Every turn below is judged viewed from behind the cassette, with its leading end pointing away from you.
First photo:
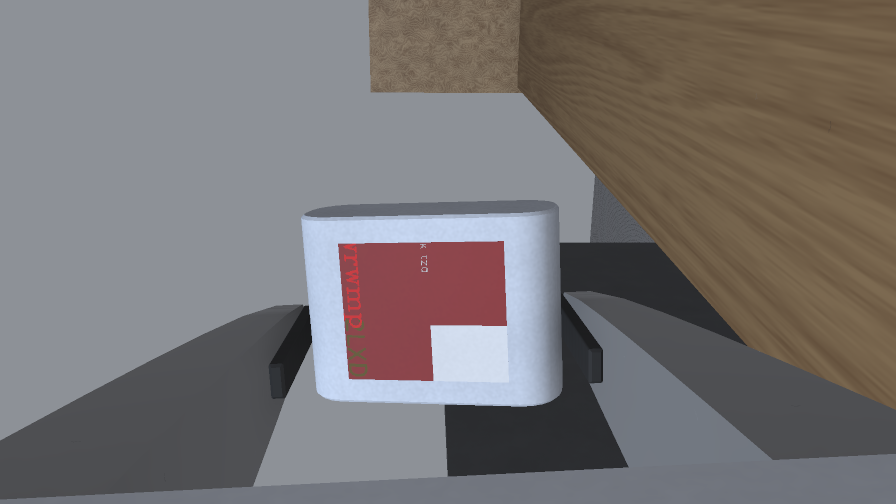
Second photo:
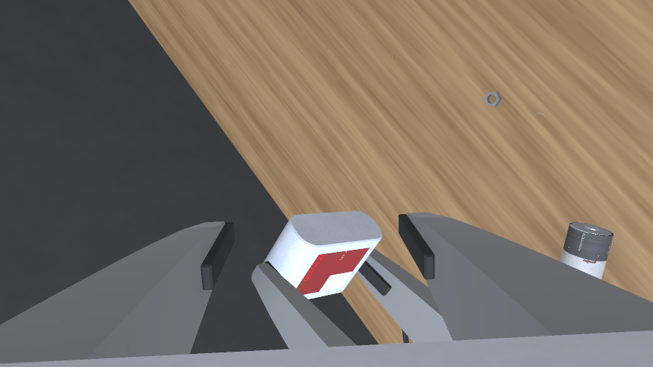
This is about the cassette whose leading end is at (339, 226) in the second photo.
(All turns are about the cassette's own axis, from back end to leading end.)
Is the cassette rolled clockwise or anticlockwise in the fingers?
Anticlockwise
